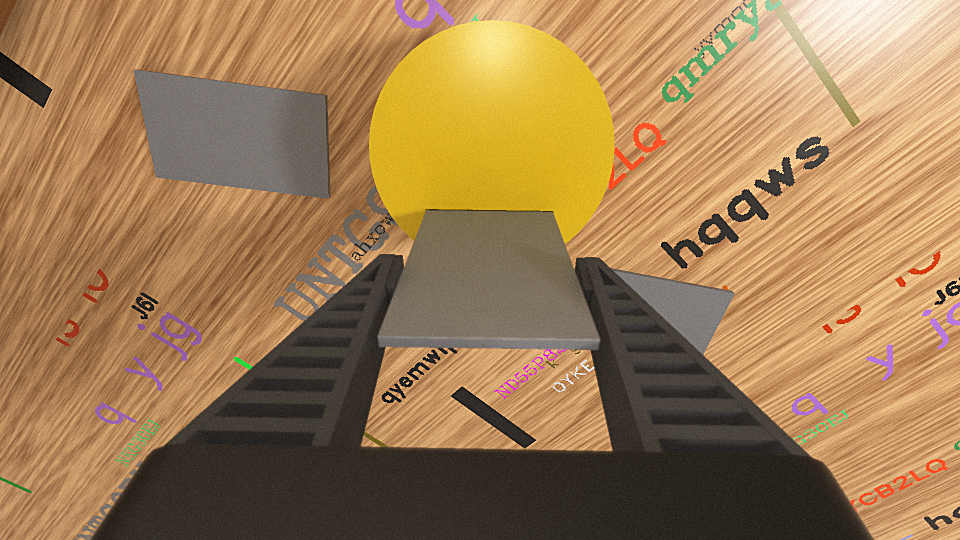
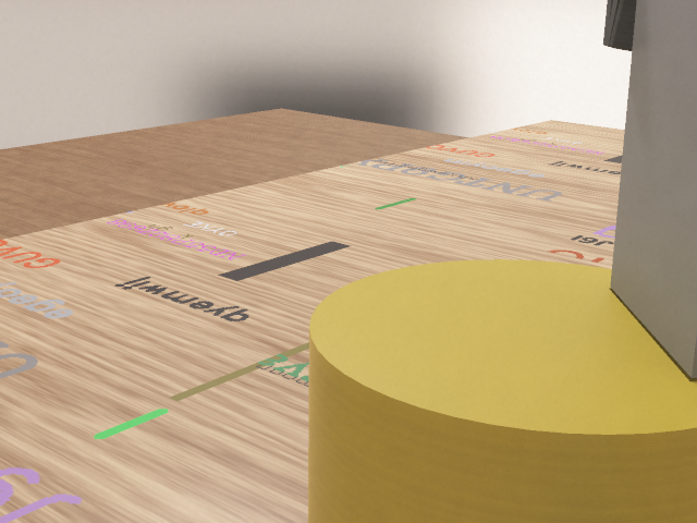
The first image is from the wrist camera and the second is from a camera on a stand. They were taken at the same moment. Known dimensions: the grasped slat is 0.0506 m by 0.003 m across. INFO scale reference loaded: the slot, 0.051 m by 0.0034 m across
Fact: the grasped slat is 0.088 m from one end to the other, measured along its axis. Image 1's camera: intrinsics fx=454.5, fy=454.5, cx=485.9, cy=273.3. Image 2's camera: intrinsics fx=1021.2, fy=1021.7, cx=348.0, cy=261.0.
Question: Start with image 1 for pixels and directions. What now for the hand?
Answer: It's lined up and straight, so guide it straight in.
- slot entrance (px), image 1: (489, 214)
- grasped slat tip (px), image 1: (489, 214)
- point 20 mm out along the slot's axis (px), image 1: (488, 232)
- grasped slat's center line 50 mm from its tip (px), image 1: (489, 270)
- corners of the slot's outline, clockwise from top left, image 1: (425, 209), (553, 210), (552, 219), (425, 217)
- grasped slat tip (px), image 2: (653, 327)
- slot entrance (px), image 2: (652, 329)
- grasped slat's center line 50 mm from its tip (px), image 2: (680, 72)
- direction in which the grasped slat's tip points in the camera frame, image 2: [-0.01, 0.96, 0.29]
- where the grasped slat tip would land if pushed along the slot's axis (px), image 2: (653, 329)
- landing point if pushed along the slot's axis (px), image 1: (489, 214)
